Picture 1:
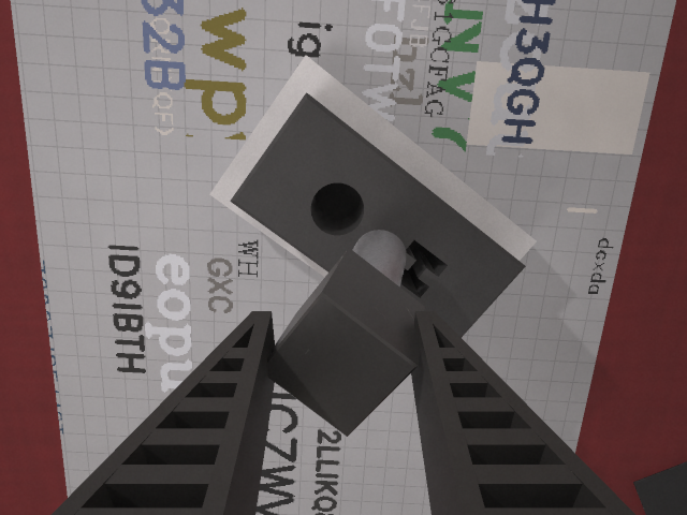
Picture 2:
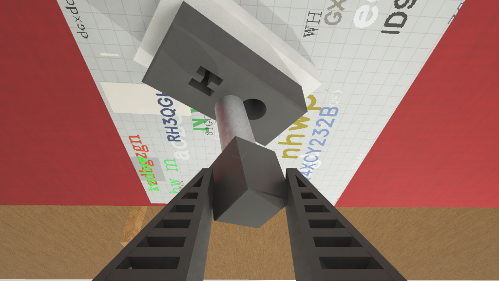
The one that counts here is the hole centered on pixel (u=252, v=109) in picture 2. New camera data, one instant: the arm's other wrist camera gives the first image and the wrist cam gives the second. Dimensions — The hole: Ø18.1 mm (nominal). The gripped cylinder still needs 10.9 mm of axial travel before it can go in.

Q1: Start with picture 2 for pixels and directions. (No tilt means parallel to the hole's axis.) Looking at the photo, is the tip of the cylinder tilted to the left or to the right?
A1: To the left.
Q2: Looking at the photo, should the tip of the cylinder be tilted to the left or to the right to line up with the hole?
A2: To the right.
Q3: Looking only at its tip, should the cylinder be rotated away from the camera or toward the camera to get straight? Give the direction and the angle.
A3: Toward the camera, 4°
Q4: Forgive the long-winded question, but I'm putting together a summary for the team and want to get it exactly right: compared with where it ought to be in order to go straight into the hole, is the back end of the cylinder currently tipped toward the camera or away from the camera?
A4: Toward
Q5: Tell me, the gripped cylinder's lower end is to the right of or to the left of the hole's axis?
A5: left
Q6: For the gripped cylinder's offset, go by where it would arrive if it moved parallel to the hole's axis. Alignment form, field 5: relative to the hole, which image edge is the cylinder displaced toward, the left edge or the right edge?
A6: Left edge
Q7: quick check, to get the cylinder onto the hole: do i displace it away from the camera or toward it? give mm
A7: away from the camera, 11.6 mm
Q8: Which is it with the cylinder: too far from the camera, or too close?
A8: Too close to the camera, 11.6 mm.
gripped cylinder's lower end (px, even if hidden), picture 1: (380, 253)
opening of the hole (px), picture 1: (337, 209)
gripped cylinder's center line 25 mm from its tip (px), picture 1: (369, 281)
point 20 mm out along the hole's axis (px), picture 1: (336, 221)
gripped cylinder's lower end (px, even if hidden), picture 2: (228, 105)
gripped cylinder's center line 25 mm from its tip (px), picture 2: (235, 133)
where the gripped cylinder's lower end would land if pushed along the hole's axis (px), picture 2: (229, 94)
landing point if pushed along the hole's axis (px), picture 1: (378, 244)
